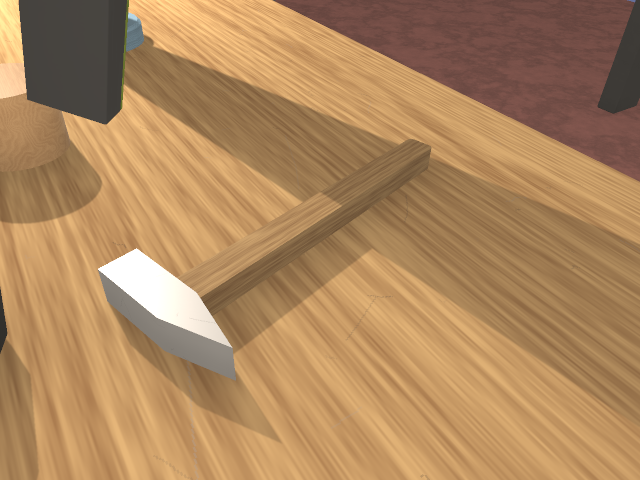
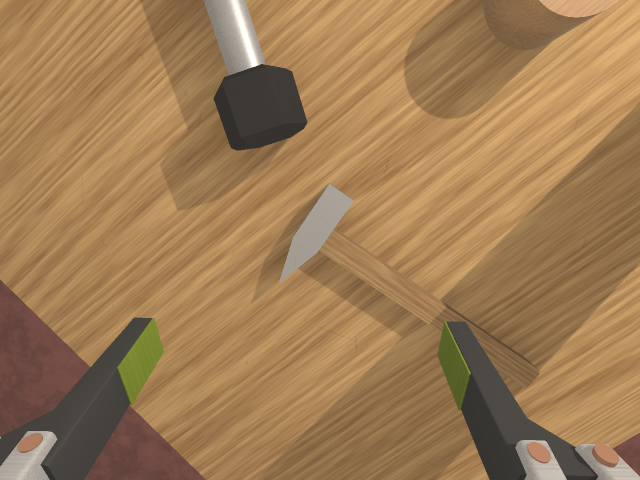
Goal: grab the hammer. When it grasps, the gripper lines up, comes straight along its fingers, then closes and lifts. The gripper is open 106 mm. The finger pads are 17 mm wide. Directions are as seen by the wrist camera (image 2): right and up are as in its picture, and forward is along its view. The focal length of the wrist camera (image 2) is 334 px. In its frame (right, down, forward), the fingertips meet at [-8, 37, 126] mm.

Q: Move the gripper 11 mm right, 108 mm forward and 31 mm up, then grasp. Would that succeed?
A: No.
